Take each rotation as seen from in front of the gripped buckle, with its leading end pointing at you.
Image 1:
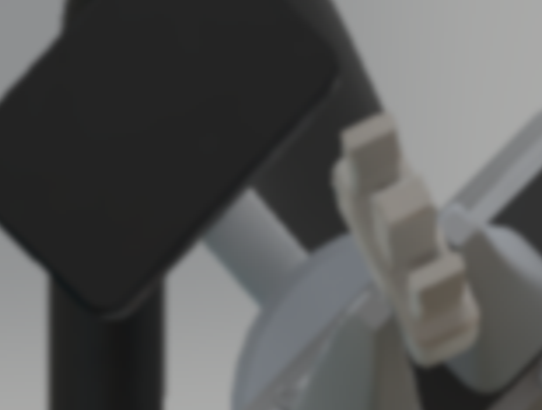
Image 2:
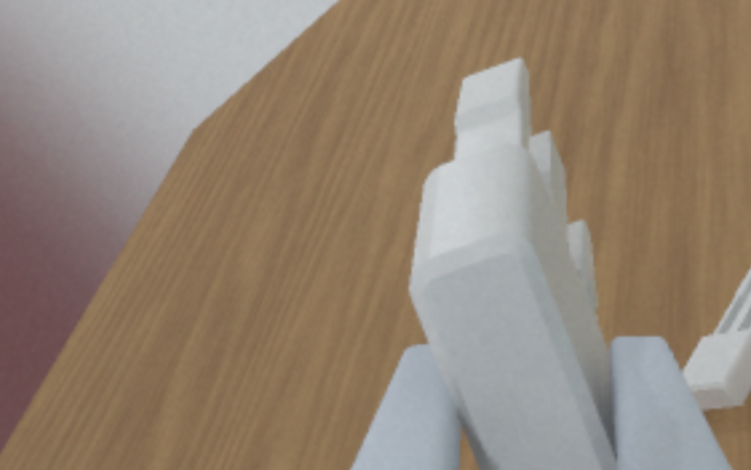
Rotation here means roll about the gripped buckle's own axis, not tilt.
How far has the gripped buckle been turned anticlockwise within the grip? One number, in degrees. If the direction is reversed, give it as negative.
-19
